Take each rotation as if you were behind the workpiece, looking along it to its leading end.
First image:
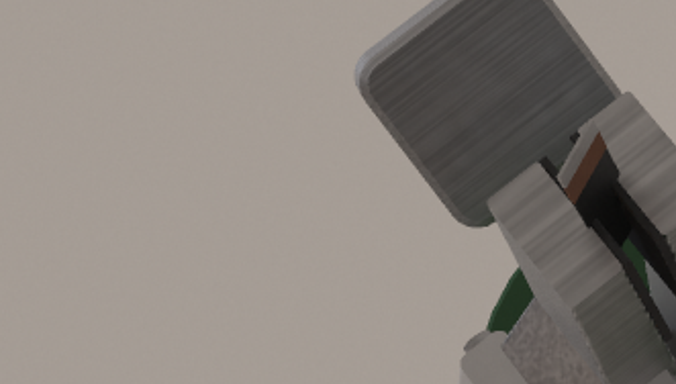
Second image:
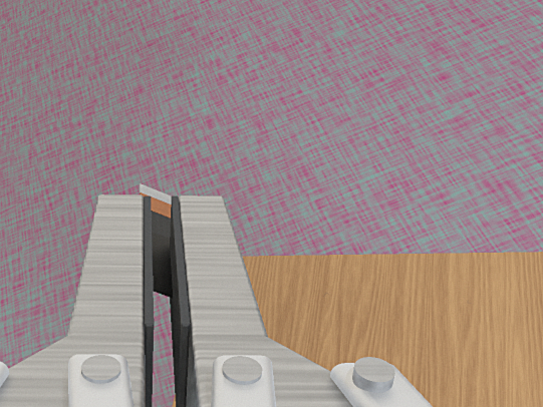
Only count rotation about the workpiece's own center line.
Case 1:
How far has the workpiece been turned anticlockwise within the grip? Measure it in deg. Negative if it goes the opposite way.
-23
